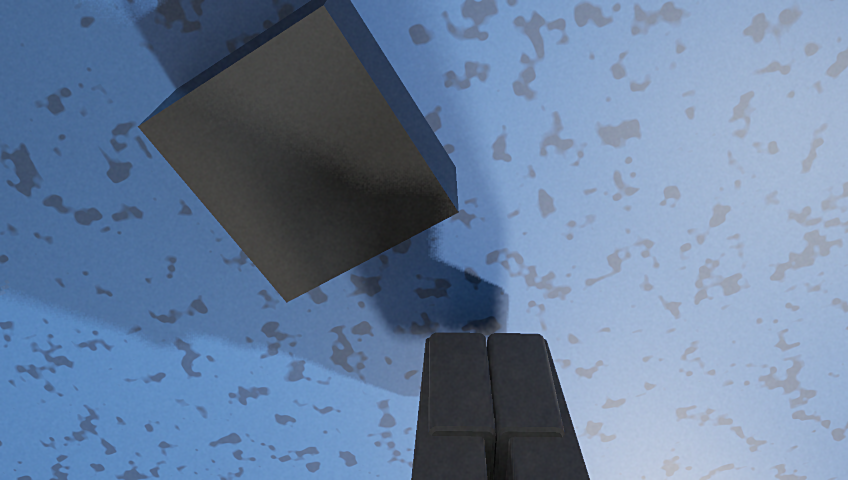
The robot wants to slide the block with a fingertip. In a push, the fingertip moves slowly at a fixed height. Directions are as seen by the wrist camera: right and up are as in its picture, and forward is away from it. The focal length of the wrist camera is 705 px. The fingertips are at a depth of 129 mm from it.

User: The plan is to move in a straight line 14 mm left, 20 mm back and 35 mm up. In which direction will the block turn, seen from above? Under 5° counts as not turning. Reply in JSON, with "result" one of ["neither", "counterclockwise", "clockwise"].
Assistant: {"result": "counterclockwise"}

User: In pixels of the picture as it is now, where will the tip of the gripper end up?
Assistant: (402, 191)
